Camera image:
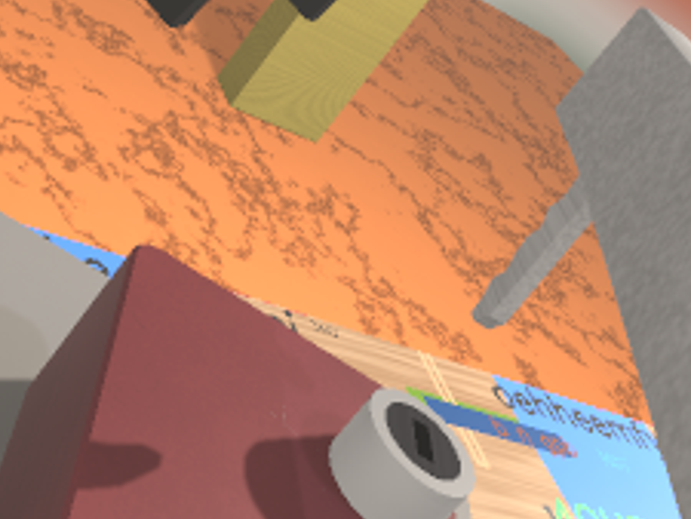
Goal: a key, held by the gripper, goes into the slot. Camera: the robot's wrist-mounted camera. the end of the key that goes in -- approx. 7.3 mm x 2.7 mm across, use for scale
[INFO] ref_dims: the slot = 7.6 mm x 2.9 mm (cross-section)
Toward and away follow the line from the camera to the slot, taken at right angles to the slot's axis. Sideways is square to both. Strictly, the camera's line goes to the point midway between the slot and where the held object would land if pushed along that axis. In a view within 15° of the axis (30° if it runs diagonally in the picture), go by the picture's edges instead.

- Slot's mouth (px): [422, 440]
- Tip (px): [479, 320]
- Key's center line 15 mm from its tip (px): [543, 245]
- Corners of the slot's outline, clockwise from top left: [412, 417], [428, 427], [434, 464], [417, 454]
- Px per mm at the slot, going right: 7.5
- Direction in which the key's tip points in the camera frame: [-0.58, 0.79, 0.21]
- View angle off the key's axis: 70.5°
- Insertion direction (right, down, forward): [-0.58, 0.78, 0.24]
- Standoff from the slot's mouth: 15 mm
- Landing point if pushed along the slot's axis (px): [416, 392]
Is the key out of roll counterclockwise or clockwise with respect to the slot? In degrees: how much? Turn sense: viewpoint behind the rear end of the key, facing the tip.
Unclear from this view: somewhere between 17.0° clockwise and 11.0° counterclockwise. I'd look again from closer, or from another side.
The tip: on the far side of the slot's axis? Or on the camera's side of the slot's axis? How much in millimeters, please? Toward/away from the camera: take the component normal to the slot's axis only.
9 mm to the far side
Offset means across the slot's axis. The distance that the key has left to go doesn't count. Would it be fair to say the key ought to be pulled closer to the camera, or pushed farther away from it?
pulled
